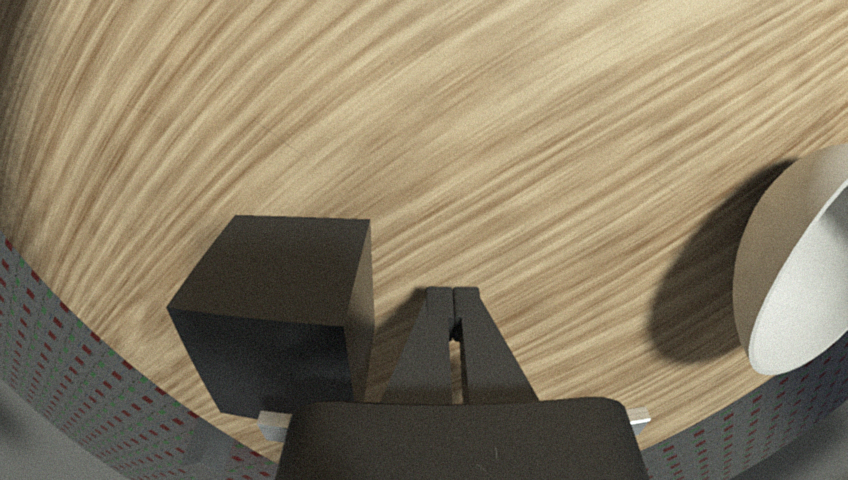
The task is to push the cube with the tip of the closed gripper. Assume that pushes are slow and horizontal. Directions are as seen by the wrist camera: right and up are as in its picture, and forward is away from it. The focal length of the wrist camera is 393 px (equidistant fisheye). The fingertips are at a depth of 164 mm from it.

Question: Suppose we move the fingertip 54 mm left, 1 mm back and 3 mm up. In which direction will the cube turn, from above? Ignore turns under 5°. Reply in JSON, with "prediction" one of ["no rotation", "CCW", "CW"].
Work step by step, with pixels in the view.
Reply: The push goes from [451, 299] to [323, 292].
In the view, it goes mostly left.
The center of mass is at [289, 320]. Projected to the push's height, it's at [300, 292].
The push's line passes through the center of mass.
Pushing left, through the center of mass, slides it with almost no turn.
Answer: {"prediction": "no rotation"}
